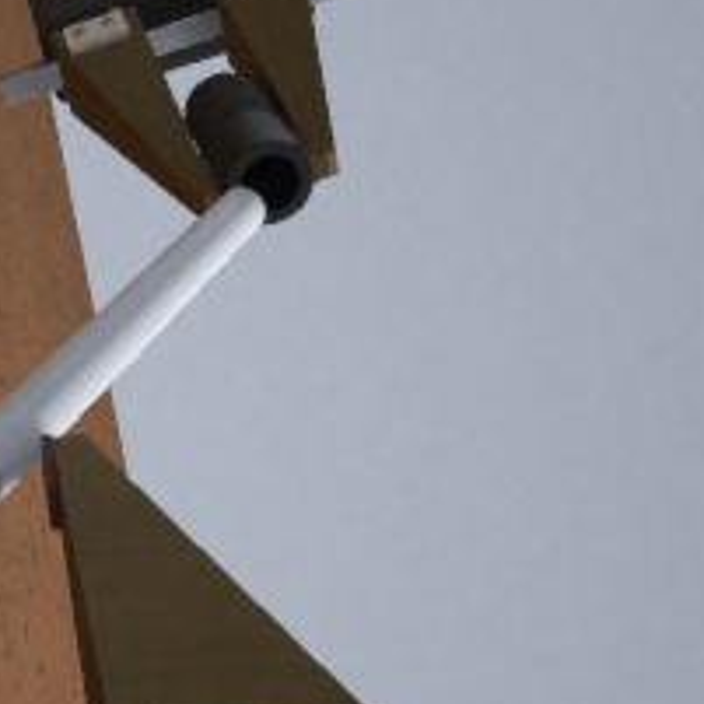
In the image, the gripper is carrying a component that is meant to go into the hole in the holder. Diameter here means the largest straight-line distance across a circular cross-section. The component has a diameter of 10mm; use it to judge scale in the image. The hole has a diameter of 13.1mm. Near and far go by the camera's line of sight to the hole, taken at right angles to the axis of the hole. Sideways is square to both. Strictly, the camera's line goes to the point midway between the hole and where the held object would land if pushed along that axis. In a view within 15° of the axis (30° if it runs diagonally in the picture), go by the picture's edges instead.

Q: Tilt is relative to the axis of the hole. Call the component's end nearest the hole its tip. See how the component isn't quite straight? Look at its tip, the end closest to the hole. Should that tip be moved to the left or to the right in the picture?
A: Left
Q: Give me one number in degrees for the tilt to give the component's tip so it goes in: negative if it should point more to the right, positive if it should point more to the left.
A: +25°
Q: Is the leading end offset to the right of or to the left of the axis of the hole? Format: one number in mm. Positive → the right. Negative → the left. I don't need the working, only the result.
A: -8
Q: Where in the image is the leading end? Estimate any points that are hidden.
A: [241, 210]
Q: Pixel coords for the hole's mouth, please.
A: [270, 184]
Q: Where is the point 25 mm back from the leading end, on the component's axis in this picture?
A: [200, 251]
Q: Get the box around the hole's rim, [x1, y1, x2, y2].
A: [239, 154, 300, 212]
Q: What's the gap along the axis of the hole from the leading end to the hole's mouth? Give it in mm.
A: 6 mm
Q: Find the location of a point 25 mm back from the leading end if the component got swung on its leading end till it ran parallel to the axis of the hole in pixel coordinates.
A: [268, 258]
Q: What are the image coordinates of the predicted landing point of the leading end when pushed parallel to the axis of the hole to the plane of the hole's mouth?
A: [235, 199]
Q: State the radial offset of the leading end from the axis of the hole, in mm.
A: 8
